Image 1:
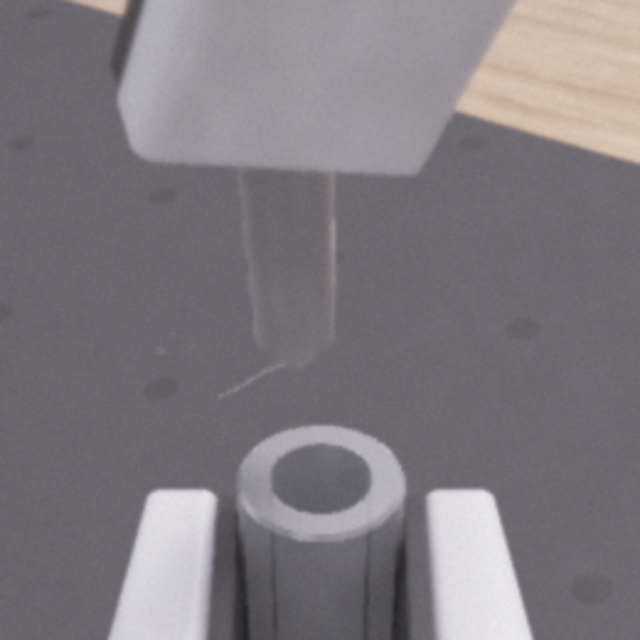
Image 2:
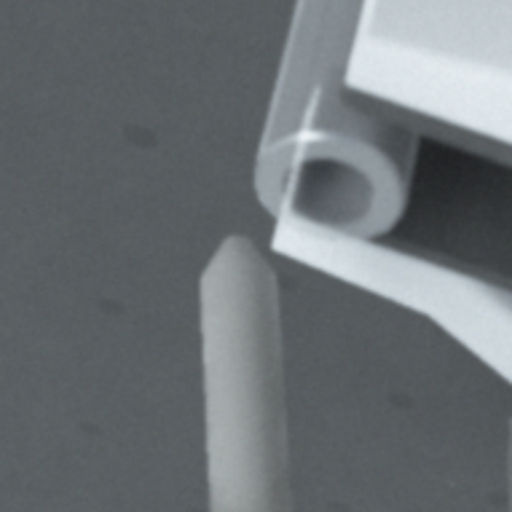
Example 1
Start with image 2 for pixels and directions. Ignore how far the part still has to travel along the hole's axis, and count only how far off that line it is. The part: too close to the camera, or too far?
Too far
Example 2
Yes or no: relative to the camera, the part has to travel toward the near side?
Yes
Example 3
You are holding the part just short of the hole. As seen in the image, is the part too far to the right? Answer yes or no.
No
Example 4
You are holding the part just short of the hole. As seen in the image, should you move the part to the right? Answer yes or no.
Yes
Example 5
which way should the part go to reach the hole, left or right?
right
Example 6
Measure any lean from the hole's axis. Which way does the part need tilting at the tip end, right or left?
Right
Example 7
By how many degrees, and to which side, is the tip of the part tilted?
14° to the left
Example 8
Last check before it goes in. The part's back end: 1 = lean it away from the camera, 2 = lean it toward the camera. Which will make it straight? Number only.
2
